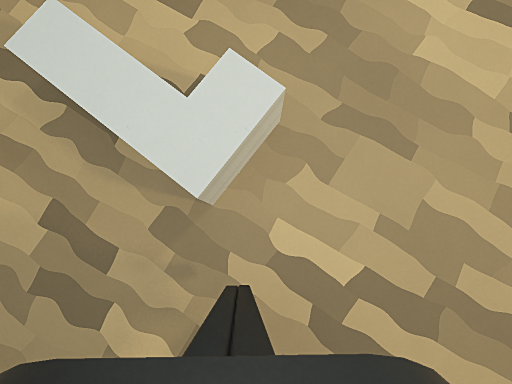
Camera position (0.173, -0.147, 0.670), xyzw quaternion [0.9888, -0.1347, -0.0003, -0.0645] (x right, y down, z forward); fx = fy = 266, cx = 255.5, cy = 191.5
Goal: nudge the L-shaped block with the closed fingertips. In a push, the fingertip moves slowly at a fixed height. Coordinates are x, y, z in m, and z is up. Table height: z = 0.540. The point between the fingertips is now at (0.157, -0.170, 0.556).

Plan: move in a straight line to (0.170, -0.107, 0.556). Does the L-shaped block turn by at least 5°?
Yes

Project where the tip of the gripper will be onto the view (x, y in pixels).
(228, 139)

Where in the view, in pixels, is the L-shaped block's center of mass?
(159, 109)

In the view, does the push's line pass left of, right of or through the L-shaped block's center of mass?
Right of it
